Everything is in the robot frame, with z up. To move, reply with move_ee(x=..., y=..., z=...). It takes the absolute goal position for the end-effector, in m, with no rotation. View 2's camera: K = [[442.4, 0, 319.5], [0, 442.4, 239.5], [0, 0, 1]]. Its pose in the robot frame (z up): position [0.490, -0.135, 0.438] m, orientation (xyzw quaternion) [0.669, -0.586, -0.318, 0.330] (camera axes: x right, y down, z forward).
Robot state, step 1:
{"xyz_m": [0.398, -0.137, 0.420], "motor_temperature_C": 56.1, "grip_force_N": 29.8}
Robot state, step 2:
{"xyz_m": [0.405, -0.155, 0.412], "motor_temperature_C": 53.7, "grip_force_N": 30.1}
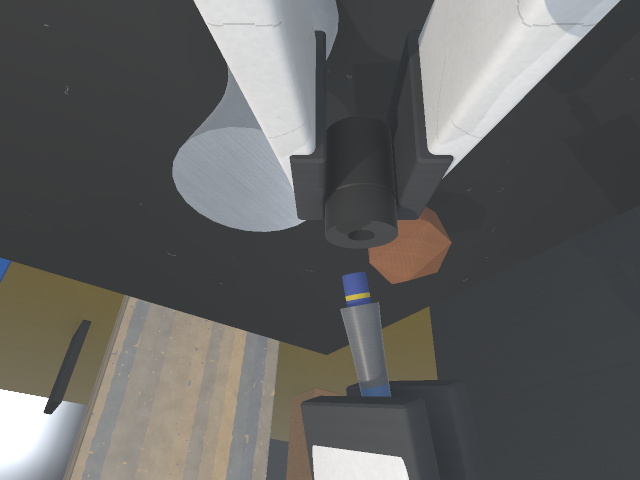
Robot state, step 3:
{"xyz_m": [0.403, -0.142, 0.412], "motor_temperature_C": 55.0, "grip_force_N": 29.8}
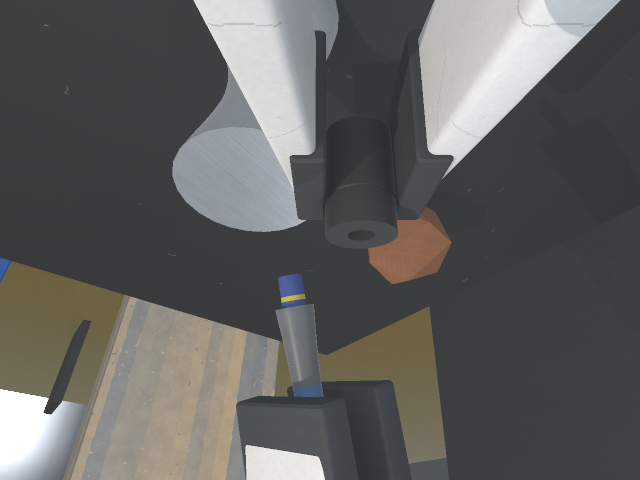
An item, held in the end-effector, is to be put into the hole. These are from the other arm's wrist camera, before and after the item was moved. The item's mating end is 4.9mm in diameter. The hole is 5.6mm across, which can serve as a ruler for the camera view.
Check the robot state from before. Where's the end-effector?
[0.403, -0.142, 0.412]

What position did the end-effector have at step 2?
[0.405, -0.155, 0.412]

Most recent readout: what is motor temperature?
55.0 C

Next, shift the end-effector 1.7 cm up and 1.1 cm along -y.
move_ee(x=0.403, y=-0.153, z=0.429)
